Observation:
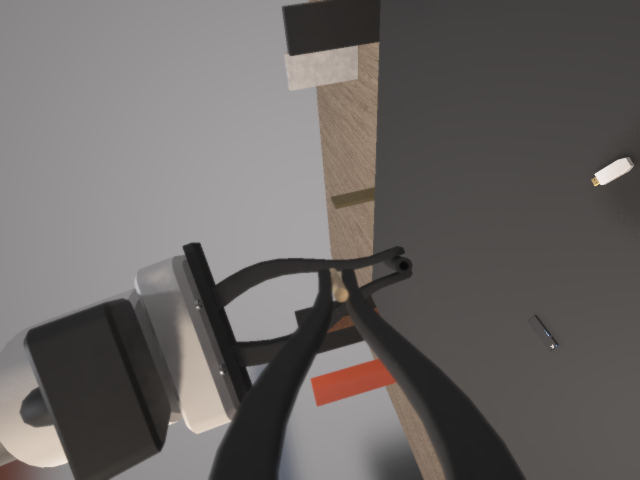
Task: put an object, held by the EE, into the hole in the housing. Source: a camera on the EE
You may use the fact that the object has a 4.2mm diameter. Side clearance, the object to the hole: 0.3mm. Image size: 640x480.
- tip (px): (332, 272)
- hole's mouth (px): (403, 265)
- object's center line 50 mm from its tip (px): (338, 288)
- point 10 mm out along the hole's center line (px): (409, 267)
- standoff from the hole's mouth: 3.5 mm
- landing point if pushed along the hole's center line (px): (332, 271)
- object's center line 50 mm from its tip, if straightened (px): (338, 288)
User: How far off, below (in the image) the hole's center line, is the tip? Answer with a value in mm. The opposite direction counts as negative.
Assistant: 3.0
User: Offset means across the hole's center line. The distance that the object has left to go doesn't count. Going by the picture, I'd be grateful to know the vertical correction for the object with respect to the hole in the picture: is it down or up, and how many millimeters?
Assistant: Up, 3.0 mm
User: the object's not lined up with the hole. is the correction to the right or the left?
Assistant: to the right
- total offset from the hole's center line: 35.5 mm
